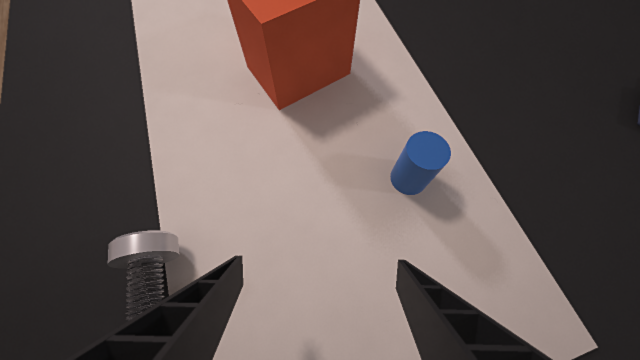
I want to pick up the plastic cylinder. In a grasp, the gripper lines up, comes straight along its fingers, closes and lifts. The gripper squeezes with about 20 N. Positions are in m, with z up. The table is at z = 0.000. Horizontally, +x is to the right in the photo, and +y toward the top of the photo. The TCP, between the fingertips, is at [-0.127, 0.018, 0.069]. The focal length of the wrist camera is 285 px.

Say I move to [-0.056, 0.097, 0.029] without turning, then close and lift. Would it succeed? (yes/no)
yes

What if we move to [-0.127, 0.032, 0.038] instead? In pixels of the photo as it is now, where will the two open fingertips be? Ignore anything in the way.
[258, 251] and [380, 253]

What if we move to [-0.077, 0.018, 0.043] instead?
[348, 275] and [479, 279]

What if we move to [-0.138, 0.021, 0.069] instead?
[219, 264] and [371, 268]

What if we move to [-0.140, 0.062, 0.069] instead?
[228, 180] and [363, 183]

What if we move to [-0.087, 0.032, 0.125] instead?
[340, 199] and [582, 204]

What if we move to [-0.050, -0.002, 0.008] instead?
[388, 315] and [500, 318]

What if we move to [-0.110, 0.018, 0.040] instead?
[288, 276] and [415, 279]

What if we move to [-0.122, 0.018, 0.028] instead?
[270, 278] and [389, 281]
